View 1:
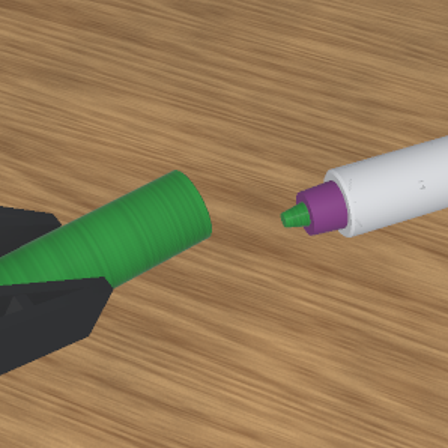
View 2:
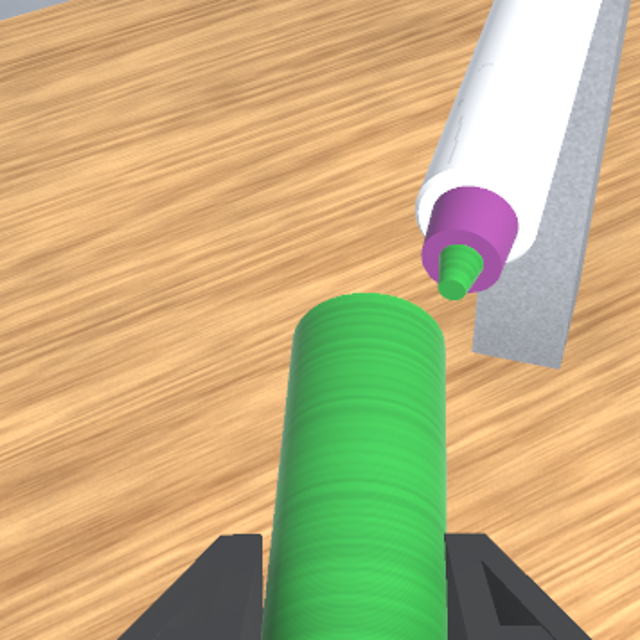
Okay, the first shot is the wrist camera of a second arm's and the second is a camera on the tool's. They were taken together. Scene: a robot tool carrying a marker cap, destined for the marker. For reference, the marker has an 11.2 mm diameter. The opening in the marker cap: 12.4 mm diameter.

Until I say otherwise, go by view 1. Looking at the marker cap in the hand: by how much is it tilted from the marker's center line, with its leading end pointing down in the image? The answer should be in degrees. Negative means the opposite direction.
-11
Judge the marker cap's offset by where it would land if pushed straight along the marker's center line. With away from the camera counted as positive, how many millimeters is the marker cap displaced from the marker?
-3 mm
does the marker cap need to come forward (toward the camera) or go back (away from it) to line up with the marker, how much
back, 3 mm
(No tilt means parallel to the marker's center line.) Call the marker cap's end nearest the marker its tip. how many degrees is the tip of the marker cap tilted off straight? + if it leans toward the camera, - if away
-8°
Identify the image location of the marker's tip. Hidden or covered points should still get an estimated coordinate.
(283, 220)
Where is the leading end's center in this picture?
(192, 203)
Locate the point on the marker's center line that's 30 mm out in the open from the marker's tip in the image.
(153, 259)
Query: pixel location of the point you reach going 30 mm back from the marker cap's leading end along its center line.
(65, 269)
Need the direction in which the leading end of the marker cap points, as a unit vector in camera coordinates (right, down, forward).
[0.83, -0.46, 0.33]
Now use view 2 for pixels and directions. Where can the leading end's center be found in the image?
(368, 345)
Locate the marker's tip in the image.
(451, 290)
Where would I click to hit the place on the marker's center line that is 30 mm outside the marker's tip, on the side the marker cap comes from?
(387, 482)
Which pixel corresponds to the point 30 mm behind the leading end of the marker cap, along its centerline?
(356, 592)
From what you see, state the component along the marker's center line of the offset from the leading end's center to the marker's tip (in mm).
19 mm
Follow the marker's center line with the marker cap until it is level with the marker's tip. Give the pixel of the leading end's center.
(413, 229)
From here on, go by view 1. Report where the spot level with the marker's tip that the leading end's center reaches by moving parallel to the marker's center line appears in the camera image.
(276, 179)
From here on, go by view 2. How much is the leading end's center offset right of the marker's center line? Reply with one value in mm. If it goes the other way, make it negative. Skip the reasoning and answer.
-7
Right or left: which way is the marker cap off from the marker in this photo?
It's off to the left.
